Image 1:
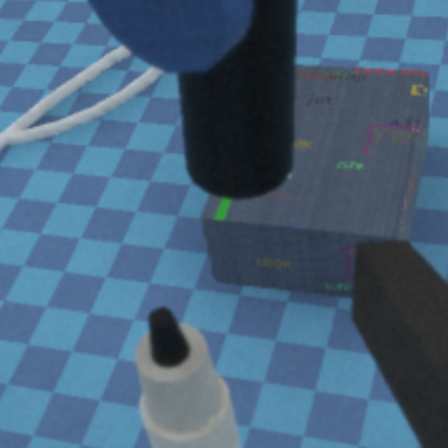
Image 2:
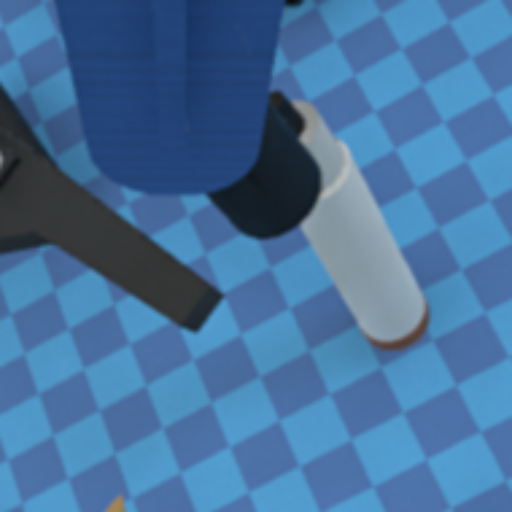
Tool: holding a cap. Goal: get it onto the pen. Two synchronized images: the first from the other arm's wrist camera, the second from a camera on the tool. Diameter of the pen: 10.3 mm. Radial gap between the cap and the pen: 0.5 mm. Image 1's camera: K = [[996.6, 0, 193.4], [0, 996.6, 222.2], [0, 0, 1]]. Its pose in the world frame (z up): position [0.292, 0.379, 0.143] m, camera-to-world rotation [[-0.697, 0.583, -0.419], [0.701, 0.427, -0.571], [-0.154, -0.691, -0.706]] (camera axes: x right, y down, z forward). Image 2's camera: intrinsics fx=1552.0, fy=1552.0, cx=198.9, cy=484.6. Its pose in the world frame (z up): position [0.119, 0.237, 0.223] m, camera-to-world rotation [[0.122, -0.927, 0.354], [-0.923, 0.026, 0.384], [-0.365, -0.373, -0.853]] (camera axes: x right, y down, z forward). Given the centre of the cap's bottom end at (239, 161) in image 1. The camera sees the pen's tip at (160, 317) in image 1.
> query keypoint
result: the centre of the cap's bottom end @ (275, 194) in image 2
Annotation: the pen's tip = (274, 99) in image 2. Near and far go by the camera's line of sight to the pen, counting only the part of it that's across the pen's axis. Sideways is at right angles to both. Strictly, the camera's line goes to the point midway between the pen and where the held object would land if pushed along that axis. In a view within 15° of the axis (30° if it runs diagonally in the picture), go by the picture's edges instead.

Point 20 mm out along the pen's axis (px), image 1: (127, 201)
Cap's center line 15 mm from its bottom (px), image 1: (236, 71)
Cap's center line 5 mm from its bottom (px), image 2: (259, 175)
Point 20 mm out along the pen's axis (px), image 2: (225, 11)
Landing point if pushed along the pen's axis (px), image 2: (293, 222)
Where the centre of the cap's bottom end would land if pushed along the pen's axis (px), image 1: (246, 201)
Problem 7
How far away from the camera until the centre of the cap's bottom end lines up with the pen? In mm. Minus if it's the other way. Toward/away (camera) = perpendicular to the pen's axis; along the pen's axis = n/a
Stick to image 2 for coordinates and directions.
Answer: 20.6
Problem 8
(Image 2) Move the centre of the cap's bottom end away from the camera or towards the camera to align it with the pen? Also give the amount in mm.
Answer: Away, 20.6 mm
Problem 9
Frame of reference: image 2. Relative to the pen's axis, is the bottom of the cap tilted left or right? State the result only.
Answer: Right
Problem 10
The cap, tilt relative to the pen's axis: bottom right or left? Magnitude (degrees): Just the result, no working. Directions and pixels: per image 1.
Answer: Left, 5°
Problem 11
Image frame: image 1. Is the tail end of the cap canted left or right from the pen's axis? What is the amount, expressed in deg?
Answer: Right, 5°
